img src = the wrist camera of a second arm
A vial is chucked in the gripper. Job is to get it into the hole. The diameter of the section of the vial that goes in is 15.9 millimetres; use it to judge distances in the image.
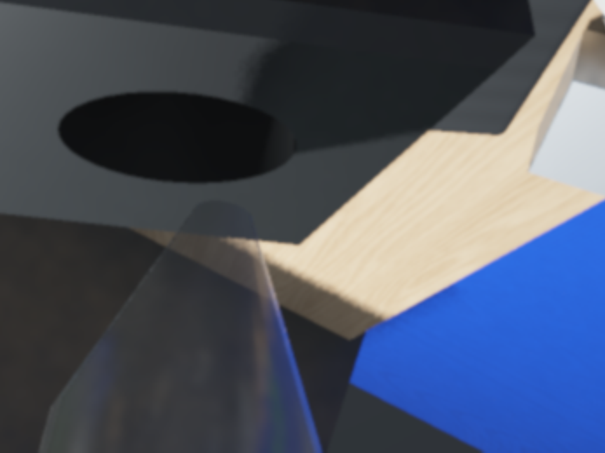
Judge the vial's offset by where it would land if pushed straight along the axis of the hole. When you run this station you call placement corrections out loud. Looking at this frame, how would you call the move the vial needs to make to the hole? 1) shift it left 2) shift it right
1

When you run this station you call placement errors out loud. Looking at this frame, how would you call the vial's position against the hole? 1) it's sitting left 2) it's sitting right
2

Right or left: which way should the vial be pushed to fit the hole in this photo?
It should be pushed to the left.

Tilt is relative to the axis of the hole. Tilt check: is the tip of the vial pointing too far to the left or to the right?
right

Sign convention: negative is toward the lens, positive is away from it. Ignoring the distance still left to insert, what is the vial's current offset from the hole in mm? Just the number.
2.5

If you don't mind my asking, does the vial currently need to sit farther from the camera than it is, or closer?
closer

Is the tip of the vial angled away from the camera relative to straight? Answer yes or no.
yes
